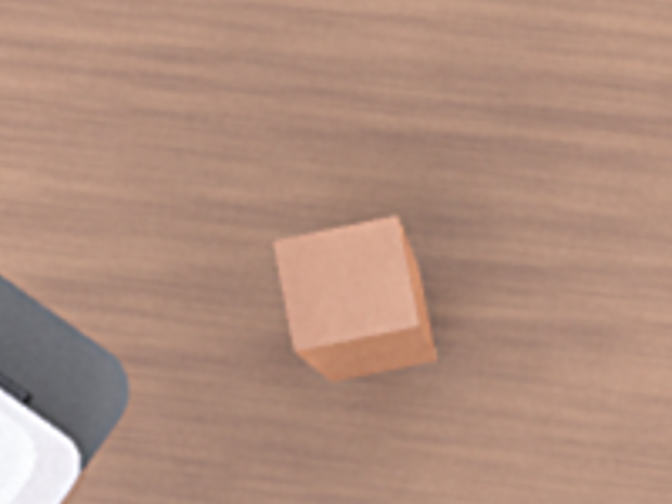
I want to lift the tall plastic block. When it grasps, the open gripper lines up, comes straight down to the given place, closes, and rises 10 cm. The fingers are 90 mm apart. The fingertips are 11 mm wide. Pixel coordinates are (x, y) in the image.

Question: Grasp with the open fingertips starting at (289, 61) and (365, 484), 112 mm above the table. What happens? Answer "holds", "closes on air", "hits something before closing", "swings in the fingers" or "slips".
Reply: closes on air
